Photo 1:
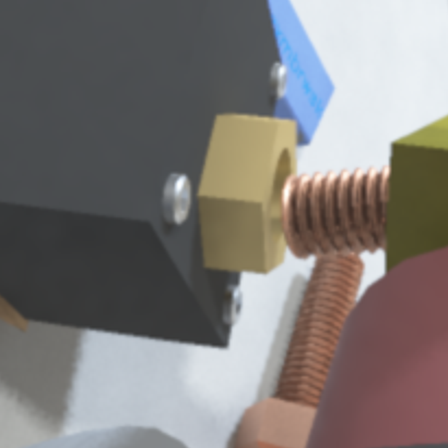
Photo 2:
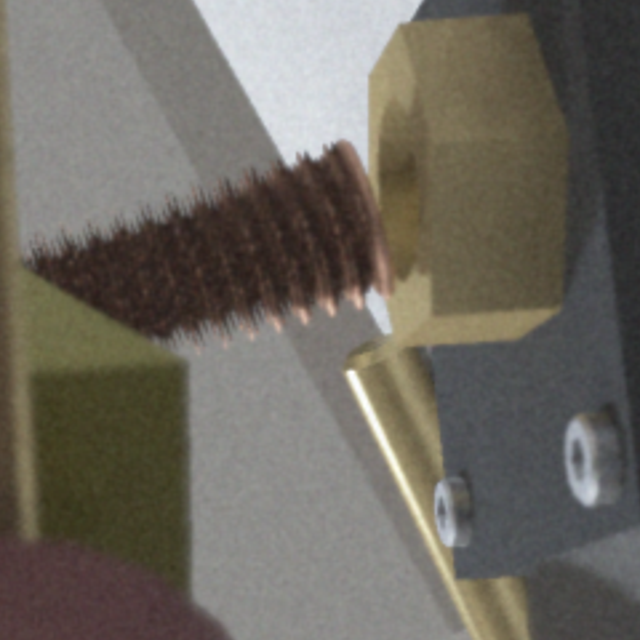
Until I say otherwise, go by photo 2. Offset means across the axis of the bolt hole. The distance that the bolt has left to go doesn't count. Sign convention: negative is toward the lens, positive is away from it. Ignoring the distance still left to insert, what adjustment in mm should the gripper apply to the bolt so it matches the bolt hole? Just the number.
4.9

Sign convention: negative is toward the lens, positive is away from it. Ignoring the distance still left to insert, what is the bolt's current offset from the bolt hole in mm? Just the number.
-4.9

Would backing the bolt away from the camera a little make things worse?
No

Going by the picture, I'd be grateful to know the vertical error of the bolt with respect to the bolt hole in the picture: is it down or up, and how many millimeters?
Down, 1.8 mm

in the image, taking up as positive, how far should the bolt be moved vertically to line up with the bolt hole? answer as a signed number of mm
+1.8 mm

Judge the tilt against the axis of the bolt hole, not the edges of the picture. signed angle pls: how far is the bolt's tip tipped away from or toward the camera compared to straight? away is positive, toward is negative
-4°

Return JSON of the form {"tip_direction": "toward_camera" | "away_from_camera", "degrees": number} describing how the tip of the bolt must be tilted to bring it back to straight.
{"tip_direction": "away_from_camera", "degrees": 4}

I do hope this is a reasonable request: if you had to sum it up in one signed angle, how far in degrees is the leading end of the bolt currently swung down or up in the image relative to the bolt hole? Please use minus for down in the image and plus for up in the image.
+13°

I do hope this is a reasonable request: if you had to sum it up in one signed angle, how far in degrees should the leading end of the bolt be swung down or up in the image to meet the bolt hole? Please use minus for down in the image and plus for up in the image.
-13°
